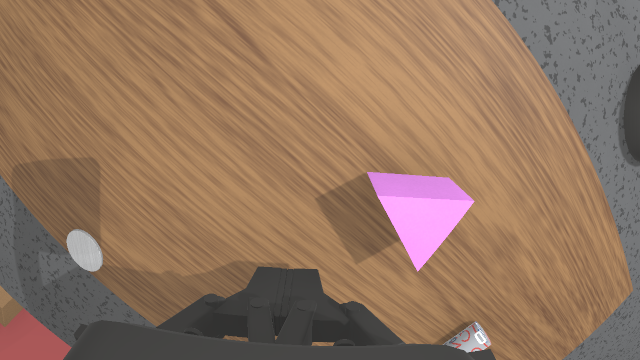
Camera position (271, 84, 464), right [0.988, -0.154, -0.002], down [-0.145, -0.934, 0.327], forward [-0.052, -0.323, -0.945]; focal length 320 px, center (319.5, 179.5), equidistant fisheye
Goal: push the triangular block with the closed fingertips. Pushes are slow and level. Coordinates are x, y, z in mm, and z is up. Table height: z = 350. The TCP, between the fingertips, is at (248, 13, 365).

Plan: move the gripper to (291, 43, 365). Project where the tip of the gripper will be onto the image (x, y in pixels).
(396, 188)

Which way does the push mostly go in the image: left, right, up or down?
right

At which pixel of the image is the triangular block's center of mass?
(415, 209)

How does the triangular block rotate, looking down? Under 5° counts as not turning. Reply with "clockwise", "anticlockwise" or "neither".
clockwise
